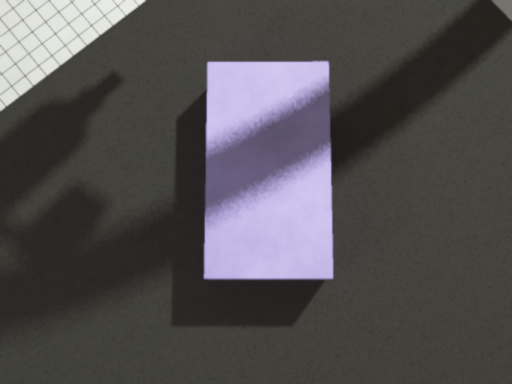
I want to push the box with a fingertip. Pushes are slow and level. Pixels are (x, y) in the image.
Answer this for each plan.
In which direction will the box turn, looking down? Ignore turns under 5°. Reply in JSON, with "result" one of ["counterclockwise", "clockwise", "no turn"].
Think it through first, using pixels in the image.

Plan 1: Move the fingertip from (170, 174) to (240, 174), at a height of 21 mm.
Center of mass: (267, 172)
The line of the push goes through the center of mass.
That leaves almost no lever to turn it.
Answer: {"result": "no turn"}
